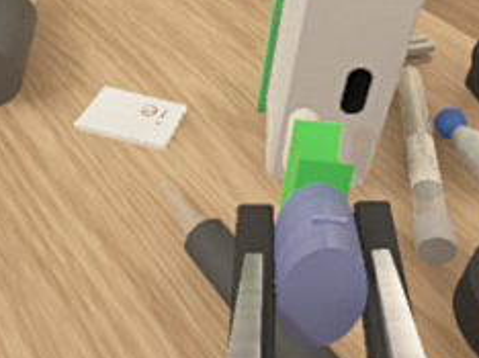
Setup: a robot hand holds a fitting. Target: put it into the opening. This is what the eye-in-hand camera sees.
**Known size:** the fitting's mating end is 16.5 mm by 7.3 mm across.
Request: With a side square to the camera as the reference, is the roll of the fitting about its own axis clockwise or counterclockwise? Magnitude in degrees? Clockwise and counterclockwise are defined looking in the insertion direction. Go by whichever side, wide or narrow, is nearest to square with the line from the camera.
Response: 16° clockwise
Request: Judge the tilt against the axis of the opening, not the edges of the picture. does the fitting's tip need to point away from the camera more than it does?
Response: no
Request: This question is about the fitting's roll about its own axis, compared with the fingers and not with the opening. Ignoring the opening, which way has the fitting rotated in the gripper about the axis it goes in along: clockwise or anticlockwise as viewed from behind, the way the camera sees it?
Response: clockwise
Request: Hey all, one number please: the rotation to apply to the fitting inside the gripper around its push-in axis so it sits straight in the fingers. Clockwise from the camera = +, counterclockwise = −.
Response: -10°
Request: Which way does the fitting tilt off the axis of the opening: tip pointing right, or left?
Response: Left
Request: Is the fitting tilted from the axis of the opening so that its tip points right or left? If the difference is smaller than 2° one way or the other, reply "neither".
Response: Left
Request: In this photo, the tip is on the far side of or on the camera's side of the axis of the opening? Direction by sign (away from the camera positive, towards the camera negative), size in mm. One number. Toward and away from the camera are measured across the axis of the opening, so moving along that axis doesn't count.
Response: -9
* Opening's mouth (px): (356, 91)
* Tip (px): (300, 134)
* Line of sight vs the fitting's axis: 28°
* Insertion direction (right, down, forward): [-0.03, -0.57, 0.82]
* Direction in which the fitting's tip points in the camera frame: [-0.05, -0.40, 0.92]
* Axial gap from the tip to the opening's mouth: 27 mm
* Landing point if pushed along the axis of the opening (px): (296, 75)
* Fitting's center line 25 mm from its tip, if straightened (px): (305, 209)
